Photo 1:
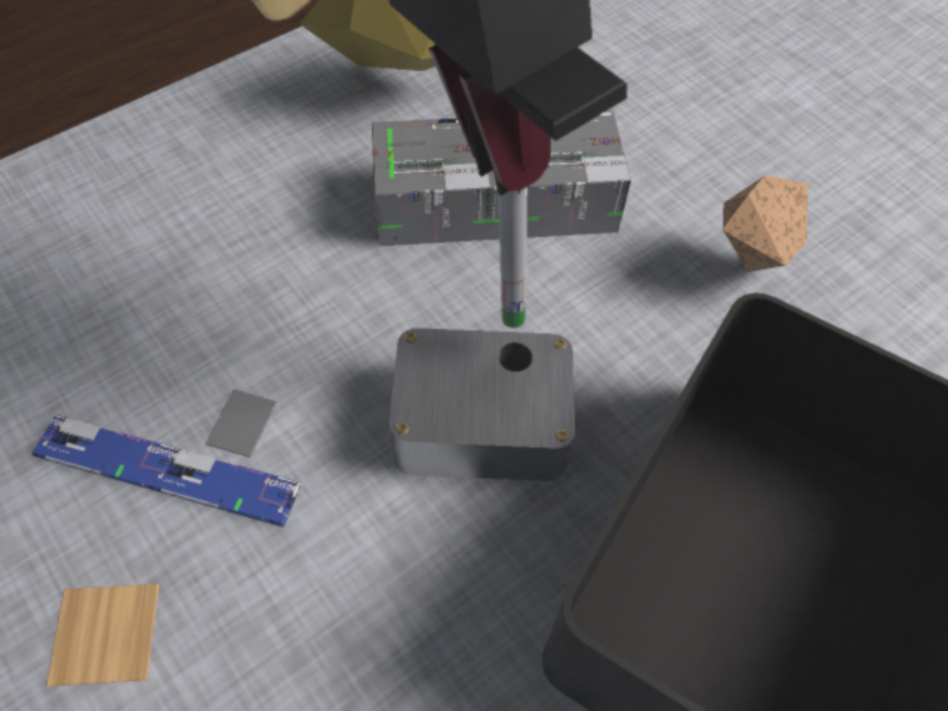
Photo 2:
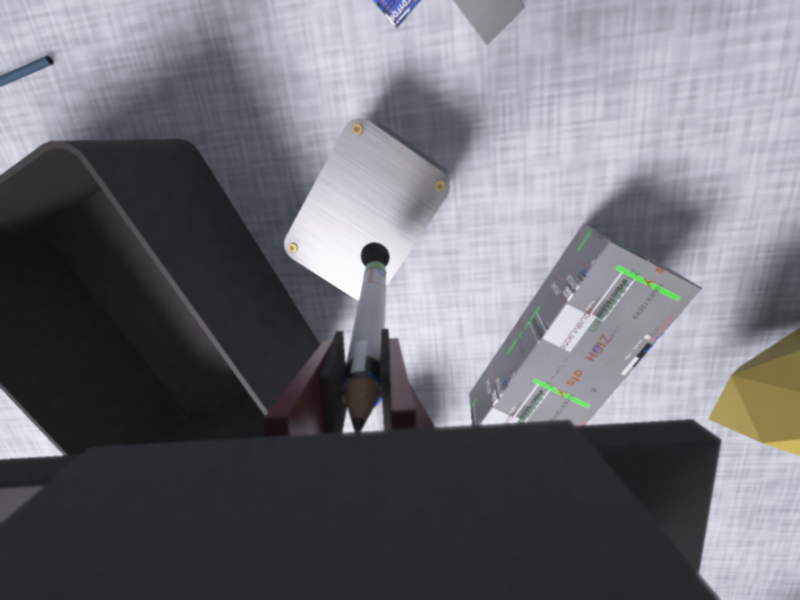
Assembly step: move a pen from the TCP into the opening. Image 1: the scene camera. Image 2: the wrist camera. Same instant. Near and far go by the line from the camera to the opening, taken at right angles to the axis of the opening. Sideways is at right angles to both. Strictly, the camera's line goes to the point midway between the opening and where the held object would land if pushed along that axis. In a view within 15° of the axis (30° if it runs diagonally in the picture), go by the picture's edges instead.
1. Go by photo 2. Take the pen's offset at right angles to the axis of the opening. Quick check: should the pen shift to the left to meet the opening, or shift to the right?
It should shift to the left.

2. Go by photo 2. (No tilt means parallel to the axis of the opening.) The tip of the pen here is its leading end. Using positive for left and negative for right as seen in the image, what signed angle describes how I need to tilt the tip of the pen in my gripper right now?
-6°
